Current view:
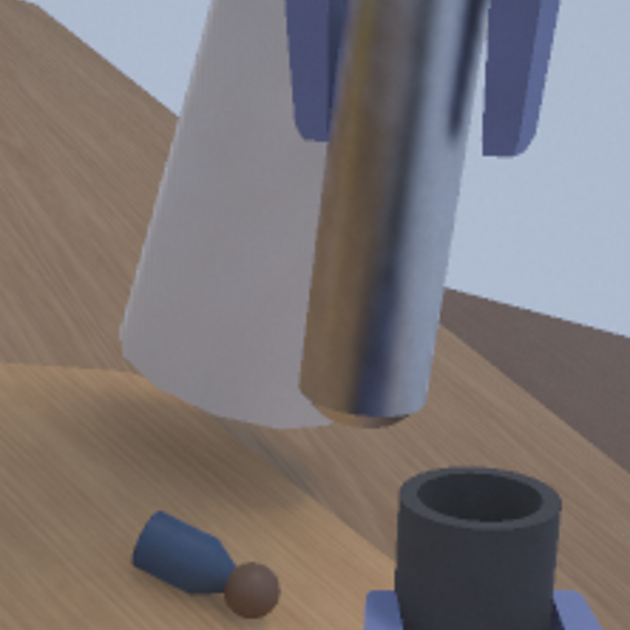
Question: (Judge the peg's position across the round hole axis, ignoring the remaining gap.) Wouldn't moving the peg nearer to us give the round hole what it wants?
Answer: No
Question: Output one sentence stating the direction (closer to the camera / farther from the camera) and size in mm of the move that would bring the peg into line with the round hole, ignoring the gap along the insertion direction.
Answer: Move it 9 mm farther from the camera.
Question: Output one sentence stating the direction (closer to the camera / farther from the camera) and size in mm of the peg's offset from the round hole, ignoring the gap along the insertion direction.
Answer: The peg is 9 mm closer to the camera.
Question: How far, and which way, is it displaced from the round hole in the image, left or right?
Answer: 11 mm left
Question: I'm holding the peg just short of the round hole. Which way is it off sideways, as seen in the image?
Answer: Left.
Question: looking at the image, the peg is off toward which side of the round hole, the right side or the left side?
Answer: the left side
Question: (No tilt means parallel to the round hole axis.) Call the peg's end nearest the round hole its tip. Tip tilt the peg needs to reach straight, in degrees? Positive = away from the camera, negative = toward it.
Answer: -2°
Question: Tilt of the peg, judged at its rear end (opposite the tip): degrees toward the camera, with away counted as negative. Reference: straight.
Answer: 2°
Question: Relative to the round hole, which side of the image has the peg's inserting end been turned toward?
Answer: Left
